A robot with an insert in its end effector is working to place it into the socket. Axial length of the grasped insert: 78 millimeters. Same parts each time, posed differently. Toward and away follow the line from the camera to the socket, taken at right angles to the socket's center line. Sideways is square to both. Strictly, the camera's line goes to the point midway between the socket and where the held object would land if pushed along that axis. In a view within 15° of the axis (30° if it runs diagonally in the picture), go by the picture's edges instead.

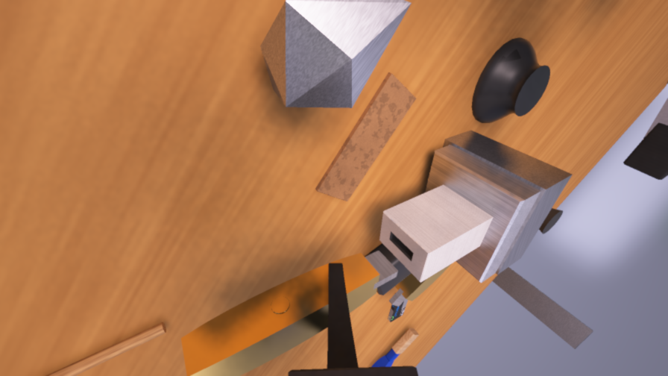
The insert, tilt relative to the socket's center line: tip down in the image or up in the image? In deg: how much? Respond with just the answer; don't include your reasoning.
down, 1°
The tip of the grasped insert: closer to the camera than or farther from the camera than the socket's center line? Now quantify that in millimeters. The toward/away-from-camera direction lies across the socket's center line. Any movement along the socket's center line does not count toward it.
closer, 2 mm
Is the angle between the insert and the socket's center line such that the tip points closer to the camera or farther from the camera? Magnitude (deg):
farther, 2°
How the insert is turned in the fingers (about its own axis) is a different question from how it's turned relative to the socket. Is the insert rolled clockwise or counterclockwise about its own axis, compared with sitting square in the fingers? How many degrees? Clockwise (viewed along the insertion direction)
0°
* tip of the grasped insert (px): (387, 262)
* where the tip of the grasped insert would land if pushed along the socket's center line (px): (406, 252)
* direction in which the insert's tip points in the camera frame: [0.86, -0.28, 0.43]

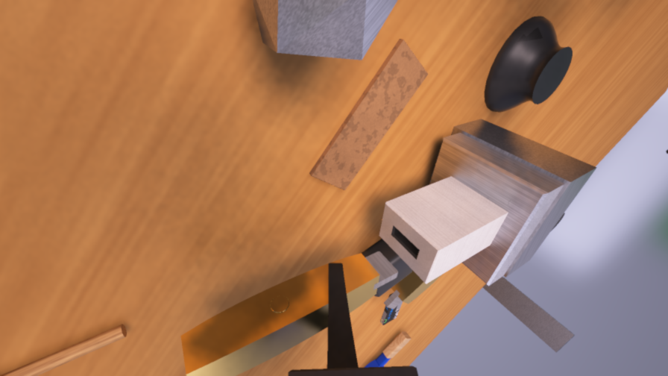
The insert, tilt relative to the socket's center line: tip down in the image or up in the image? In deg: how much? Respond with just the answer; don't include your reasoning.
down, 1°
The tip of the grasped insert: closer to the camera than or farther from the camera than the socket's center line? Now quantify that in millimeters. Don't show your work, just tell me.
farther, 13 mm
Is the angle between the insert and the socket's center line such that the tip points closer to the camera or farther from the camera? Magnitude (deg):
0°
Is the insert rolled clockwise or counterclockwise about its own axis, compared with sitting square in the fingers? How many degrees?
0°
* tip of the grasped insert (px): (388, 263)
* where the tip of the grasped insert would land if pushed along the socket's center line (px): (394, 260)
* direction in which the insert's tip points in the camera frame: [0.86, -0.27, 0.43]

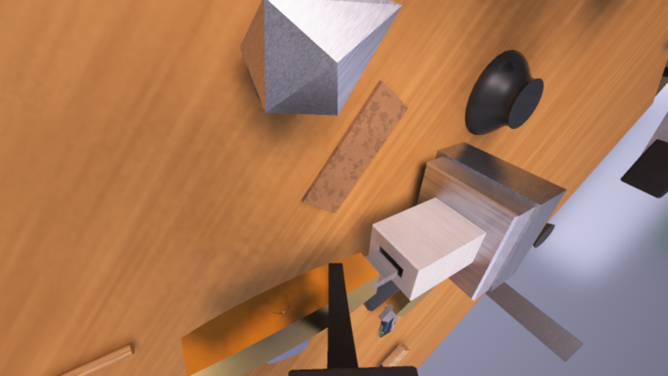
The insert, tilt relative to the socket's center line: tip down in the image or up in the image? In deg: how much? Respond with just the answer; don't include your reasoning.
0°
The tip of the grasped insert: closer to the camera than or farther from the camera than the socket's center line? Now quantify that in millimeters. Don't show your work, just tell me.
0 mm
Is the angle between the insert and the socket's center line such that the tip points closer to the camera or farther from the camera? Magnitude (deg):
0°
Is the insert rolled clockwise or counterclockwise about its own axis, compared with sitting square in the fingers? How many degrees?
0°
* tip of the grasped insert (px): (387, 262)
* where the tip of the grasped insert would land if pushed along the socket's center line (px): (390, 261)
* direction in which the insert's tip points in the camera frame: [0.86, -0.28, 0.43]

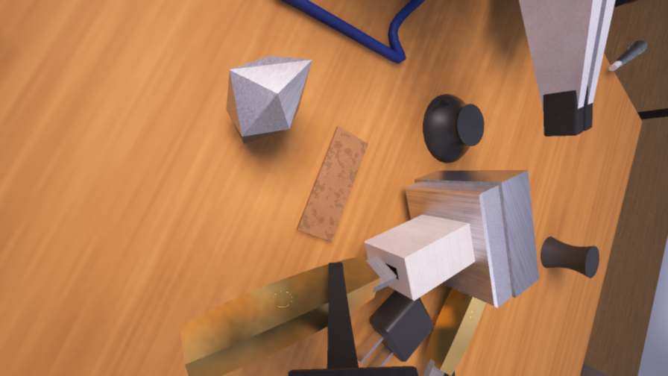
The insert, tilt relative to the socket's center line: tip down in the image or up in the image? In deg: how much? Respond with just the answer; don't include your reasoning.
down, 4°
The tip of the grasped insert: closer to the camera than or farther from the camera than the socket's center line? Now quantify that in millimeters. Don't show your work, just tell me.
closer, 5 mm
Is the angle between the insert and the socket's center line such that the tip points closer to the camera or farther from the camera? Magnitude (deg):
farther, 5°
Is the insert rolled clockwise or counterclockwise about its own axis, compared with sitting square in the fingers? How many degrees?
0°
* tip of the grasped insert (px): (386, 268)
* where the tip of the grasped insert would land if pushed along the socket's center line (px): (391, 266)
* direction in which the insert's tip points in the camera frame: [0.85, -0.18, 0.49]
